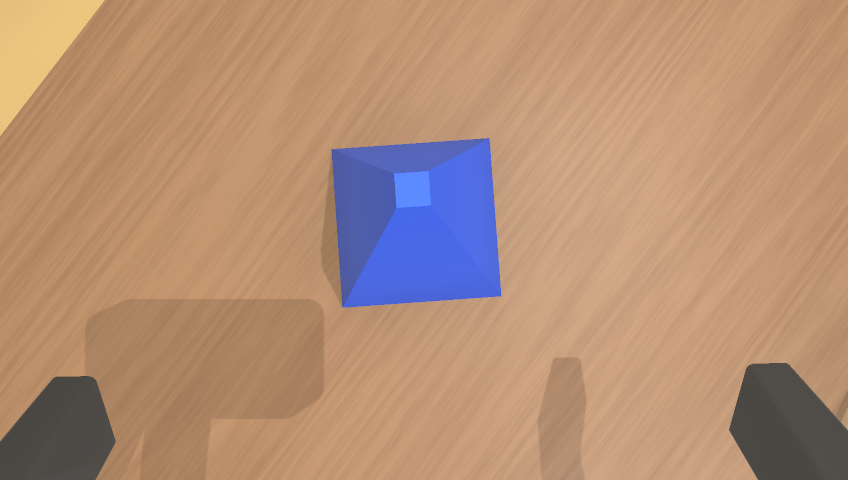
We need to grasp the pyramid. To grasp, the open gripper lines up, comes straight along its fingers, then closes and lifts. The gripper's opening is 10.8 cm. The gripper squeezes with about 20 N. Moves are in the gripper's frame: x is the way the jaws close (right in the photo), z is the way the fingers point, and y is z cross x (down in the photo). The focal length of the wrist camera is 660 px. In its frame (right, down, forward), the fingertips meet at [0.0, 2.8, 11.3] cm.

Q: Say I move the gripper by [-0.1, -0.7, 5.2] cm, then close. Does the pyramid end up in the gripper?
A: Yes

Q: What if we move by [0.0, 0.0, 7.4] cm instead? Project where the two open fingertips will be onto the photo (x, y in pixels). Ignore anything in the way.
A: [218, 218] and [619, 211]

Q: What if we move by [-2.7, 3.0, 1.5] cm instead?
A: [40, 468] and [547, 458]

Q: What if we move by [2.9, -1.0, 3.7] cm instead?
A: [301, 253] and [807, 244]
